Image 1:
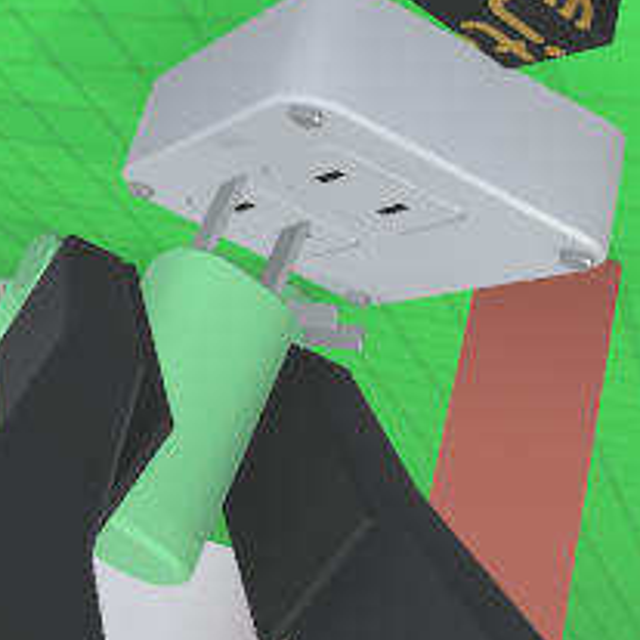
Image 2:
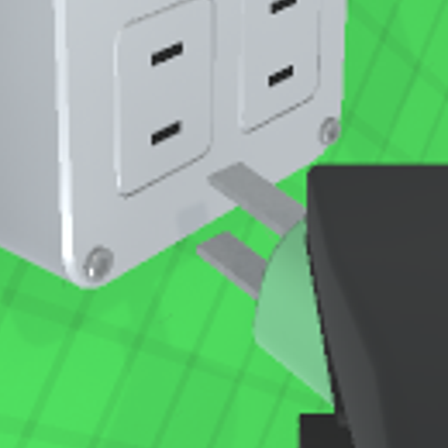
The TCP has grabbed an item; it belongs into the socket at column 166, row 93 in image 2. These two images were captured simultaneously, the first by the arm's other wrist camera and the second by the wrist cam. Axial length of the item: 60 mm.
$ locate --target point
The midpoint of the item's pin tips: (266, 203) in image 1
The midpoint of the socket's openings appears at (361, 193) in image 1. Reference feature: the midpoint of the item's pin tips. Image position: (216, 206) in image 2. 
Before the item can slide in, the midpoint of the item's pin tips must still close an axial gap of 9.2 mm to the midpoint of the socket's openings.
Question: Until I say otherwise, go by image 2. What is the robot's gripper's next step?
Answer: Tilt the item's tail end 12° toward the top of the picture, pivoting on its tip. Move the item 12.8 mm toward the top of the picture and 9.0 mm nearer to the camera. Then push it straight in.
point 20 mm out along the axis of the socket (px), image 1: (332, 304)
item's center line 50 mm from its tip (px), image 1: (137, 477)
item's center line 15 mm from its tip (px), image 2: (289, 261)
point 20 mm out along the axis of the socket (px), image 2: (275, 132)
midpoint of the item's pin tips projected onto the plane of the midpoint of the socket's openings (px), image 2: (169, 186)
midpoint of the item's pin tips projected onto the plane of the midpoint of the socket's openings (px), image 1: (281, 153)
